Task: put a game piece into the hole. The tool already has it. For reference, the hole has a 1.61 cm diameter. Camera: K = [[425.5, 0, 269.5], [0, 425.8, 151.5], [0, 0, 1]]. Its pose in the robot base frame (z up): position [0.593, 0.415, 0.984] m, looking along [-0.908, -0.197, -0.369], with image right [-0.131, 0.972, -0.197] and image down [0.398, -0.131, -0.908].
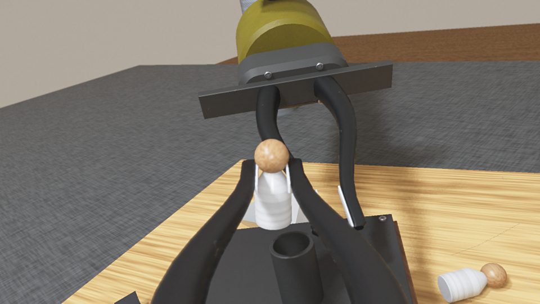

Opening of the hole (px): [291, 243]
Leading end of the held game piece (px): [273, 220]
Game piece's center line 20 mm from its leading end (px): [272, 179]
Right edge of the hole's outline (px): [309, 239]
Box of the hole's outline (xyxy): [272, 232, 309, 255]
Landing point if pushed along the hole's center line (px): [277, 236]

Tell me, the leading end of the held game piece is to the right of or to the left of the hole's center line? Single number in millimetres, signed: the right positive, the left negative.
-5.2

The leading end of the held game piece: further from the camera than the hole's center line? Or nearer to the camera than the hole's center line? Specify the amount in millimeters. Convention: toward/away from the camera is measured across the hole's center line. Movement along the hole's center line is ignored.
7.7 mm further

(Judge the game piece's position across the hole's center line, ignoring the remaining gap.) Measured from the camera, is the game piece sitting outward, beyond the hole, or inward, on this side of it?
Outward

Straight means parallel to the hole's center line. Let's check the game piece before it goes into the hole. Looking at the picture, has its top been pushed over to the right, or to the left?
Right

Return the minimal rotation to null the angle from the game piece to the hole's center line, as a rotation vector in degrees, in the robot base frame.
[9, 2, 0]

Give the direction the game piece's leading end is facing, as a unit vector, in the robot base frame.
[0.03, -0.16, -0.99]

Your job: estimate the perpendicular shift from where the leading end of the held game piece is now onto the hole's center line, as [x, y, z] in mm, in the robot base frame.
[6.3, 6.8, 0.0]

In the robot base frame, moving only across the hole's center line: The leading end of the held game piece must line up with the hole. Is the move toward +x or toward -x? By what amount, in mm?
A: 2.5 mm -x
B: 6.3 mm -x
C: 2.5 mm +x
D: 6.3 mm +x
D
